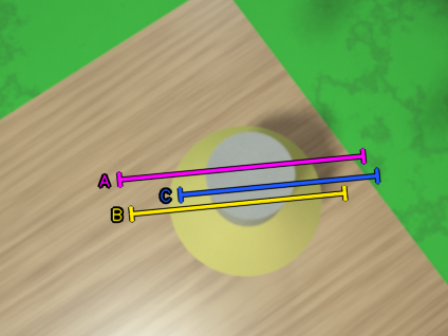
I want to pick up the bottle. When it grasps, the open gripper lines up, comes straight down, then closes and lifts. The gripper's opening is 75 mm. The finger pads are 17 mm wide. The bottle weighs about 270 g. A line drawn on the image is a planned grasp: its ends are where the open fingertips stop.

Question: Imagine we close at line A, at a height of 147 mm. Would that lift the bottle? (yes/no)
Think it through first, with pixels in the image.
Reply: Open fingertips: (119, 179) and (363, 156)
Way in: clear.
Between the pads: nothing. They close 3 mm short of it.
Answer: no
